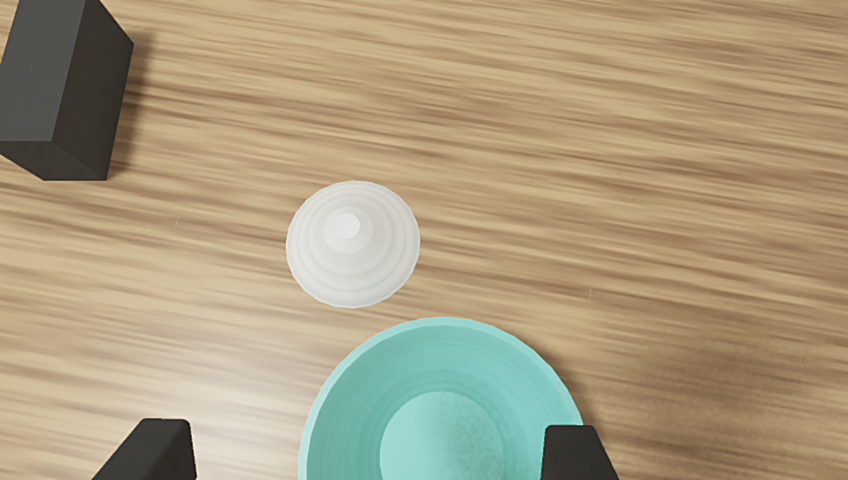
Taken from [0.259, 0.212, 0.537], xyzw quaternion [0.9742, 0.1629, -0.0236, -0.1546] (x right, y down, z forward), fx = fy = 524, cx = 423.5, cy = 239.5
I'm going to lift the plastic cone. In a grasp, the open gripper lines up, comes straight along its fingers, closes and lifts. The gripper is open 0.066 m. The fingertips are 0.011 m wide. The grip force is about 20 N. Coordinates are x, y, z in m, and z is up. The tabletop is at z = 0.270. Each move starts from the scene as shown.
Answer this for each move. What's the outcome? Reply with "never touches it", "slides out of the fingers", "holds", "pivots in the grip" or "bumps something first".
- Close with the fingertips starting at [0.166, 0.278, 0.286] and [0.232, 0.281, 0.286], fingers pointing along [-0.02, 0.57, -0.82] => slides out of the fingers
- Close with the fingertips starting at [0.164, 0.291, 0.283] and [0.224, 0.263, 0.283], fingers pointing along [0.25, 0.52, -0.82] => slides out of the fingers
